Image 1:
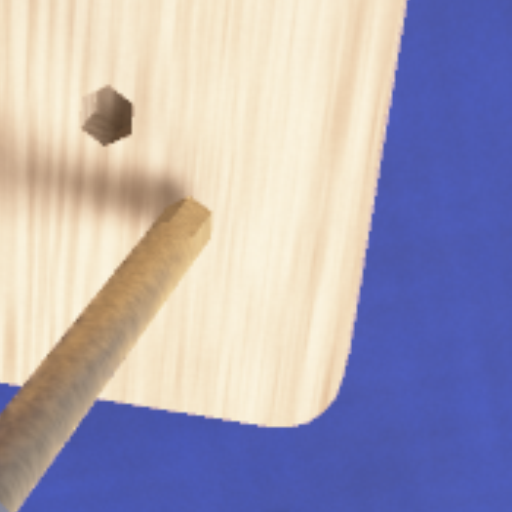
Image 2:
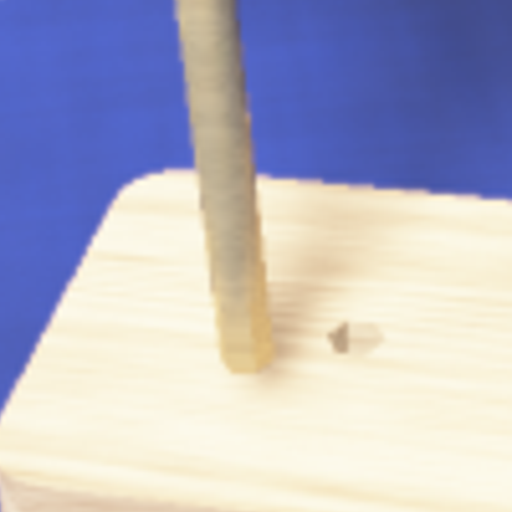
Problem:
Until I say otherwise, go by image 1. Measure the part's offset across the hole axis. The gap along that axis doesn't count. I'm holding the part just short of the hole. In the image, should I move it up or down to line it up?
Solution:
up

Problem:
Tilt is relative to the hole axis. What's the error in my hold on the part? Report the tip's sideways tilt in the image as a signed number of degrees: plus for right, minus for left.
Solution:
4°

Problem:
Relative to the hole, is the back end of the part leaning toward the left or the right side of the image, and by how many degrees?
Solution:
Toward the left side, 4 degrees

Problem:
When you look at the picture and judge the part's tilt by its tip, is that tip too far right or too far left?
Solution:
The tip is too far right.

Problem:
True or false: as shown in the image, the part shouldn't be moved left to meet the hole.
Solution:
False

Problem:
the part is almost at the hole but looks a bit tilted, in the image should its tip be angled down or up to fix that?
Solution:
its tip should be angled down.

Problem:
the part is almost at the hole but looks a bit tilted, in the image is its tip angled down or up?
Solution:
its tip is angled up.
